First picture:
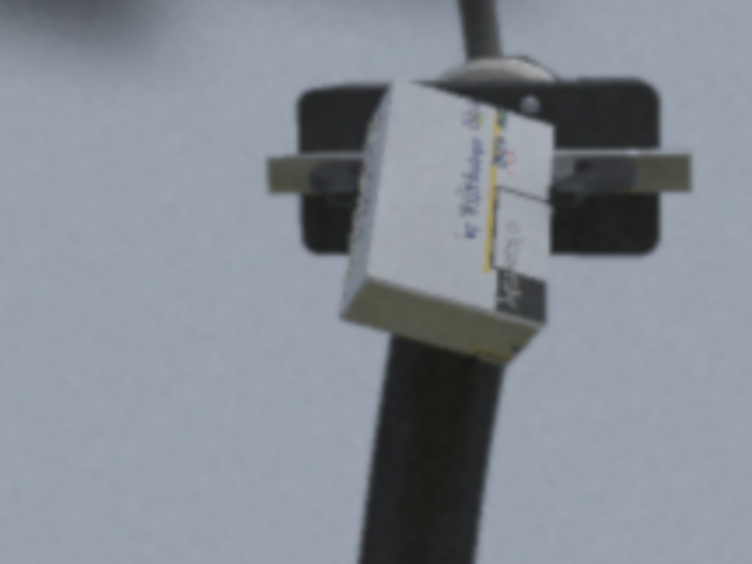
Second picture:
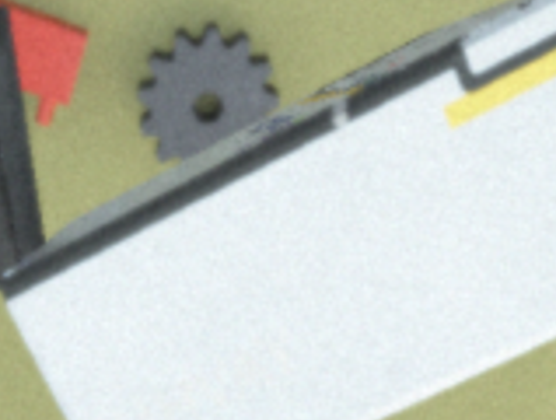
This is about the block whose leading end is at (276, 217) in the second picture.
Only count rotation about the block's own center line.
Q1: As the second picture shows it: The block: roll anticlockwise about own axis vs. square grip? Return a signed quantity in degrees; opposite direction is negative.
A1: +27
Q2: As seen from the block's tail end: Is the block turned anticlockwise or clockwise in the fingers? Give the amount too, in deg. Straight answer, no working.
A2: 27 degrees anticlockwise
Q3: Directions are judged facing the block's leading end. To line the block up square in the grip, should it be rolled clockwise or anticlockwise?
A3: anticlockwise
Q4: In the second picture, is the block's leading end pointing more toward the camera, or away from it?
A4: away
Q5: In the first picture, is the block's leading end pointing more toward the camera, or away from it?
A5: toward
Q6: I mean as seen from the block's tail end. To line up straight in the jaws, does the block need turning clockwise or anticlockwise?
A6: clockwise
